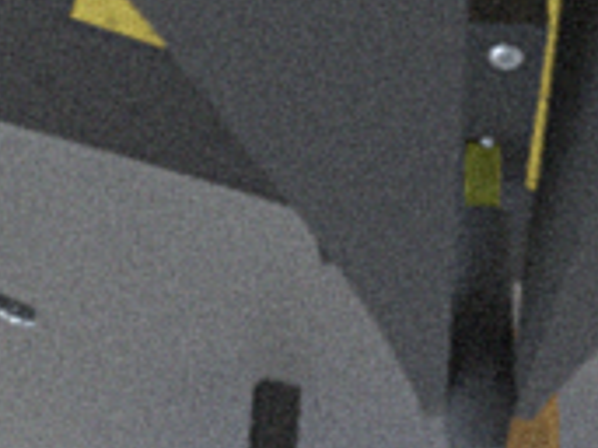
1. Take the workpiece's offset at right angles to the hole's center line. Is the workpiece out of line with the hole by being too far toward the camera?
Yes
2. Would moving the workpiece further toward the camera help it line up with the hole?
No
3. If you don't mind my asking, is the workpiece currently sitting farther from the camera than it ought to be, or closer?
closer
